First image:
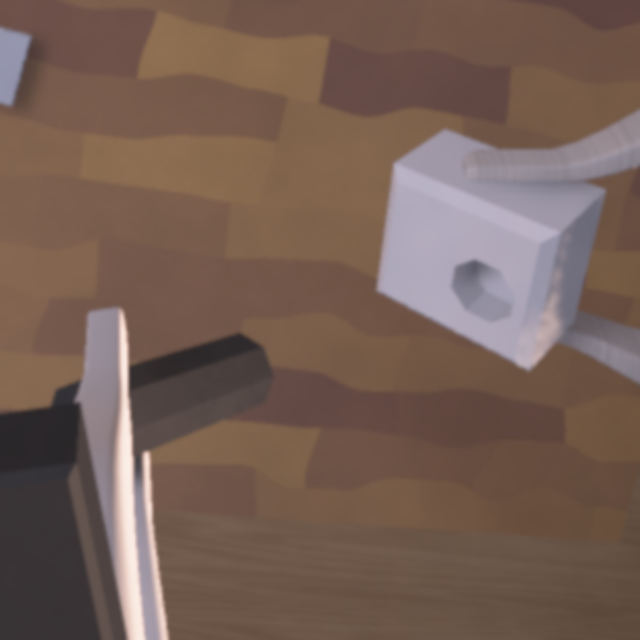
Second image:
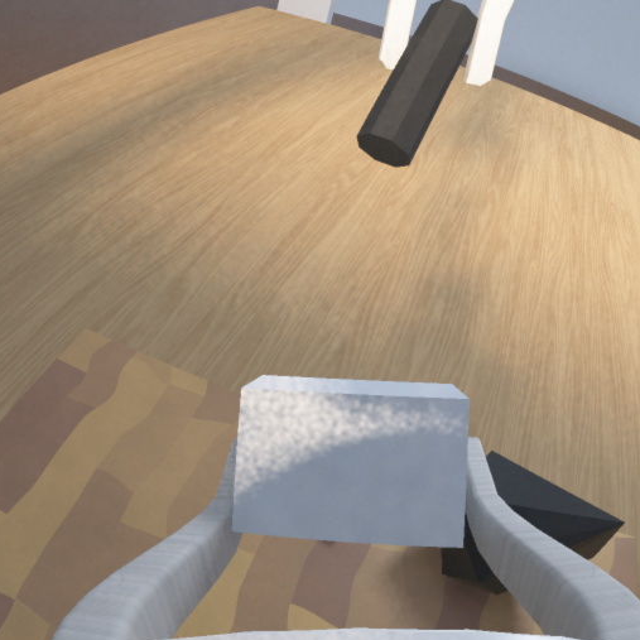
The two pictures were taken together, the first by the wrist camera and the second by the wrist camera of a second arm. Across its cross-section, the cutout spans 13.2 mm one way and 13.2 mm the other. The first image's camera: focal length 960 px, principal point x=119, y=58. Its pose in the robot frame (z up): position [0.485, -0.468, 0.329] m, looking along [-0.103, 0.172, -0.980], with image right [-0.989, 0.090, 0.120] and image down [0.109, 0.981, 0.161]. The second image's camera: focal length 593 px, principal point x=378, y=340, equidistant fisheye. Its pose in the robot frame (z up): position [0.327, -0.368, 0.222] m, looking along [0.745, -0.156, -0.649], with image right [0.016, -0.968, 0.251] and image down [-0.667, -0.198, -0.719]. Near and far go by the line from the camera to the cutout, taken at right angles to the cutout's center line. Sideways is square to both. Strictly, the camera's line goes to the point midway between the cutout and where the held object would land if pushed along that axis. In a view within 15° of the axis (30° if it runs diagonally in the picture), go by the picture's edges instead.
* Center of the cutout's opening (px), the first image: x=482, y=291
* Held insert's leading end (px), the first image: x=241, y=371
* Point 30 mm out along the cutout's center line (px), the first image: x=405, y=361
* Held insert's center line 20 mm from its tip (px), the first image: x=176, y=394
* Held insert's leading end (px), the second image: x=383, y=150
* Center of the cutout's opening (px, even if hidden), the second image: x=349, y=387
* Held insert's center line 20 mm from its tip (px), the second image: x=417, y=84
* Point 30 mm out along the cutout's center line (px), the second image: x=360, y=221
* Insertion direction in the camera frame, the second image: [-0.05, 0.98, -0.21]
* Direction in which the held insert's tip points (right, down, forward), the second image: [-0.42, 0.90, -0.13]
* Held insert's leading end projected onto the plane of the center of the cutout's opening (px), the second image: x=368, y=400
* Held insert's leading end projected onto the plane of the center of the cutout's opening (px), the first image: x=404, y=244
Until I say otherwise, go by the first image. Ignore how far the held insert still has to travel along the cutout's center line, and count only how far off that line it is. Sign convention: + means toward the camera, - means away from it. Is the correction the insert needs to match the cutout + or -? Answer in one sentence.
The correction is +.
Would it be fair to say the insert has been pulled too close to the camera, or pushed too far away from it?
pushed
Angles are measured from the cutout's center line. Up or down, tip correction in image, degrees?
Up 9°
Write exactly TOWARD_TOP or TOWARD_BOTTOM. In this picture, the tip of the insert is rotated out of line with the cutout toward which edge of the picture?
TOWARD_BOTTOM
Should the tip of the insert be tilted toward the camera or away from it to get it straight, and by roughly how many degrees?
Toward the camera, 20°
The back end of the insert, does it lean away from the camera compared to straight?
No
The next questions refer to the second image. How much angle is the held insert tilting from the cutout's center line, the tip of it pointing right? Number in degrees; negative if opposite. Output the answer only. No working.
-21
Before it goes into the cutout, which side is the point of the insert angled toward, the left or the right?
It's angled toward the left.
